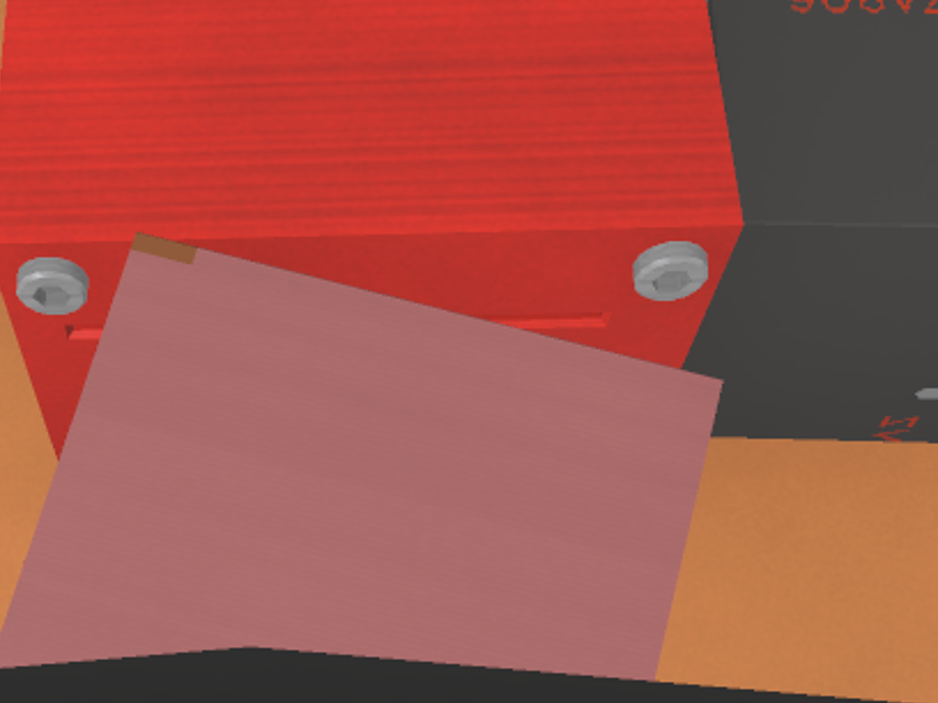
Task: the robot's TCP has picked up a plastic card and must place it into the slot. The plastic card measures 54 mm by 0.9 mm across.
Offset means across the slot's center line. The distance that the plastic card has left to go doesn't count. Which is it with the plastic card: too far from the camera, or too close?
Too close to the camera, 15.0 mm.
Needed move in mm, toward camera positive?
-15.0 mm
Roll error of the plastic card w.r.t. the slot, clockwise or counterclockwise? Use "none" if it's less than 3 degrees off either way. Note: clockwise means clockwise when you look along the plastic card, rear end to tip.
none
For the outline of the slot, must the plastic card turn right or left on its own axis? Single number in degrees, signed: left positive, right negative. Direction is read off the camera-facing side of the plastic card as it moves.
+2
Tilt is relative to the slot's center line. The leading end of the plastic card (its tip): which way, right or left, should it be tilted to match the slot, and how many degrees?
Left, 17°
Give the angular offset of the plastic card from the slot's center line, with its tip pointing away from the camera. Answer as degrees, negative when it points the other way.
-8
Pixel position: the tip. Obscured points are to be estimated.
x=424, y=305
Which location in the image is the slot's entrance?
x=335, y=325
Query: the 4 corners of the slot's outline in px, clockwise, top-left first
x=81, y=328, x=593, y=316, x=591, y=323, x=83, y=335
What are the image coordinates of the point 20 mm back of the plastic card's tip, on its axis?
x=366, y=509
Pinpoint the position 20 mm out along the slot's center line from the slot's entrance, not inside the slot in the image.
x=340, y=498
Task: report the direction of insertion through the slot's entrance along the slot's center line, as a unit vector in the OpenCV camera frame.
[0.00, -0.92, 0.39]
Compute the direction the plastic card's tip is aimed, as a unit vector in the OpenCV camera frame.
[0.28, -0.94, 0.22]
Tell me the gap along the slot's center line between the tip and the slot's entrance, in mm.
8.9
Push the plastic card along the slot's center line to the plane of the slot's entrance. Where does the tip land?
x=419, y=225
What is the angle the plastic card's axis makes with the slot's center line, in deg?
19
